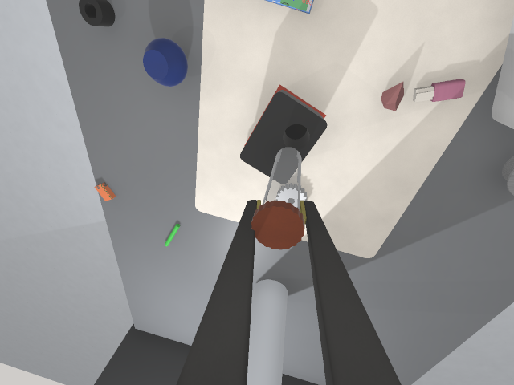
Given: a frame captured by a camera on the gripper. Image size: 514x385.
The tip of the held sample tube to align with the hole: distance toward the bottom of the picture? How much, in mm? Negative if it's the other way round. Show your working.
Tip at (288, 158), hole at (296, 137)
Gap along the axis ≈ 9.7 mm
Pushed straight in, it lands at (288, 156)
Its miss has a component of 18.9 px toward the bottom of the picture
Scale that way ≈ 1.02 px/mm
Offset = 18.9 / 1.02 = 18.5 mm
=> -18.5

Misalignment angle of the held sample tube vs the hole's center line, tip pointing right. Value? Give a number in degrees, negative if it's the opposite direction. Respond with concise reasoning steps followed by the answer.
Tip at (288, 158)
50 mm back along its center line: (284, 181)
If it were straight, that would be at (287, 177)
The difference has a component of 2.4 px left
At about 1.3 px/mm, that's 2.4 / 1.3 = 1.8 mm
Its back end leans asin(1.8 / 50) = 2° that way, so its tip points right
=> 2

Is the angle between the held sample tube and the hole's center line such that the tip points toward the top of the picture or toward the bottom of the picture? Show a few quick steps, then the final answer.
Tip at (288, 158)
50 mm back along its center line: (284, 181)
If it were straight, that would be at (287, 177)
The difference has a component of 4.2 px toward the bottom of the picture
At about 1.21 px/mm, that's 4.2 / 1.21 = 3.5 mm
Its back end leans asin(3.5 / 50) = 4° that way, so its tip points toward the top of the picture
=> up
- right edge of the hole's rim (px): (309, 137)
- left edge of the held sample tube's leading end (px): (277, 158)
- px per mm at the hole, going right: 1.1
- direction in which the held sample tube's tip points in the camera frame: [0.17, -0.47, 0.87]
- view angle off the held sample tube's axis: 21°
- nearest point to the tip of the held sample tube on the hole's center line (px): (296, 139)
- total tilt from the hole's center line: 5°
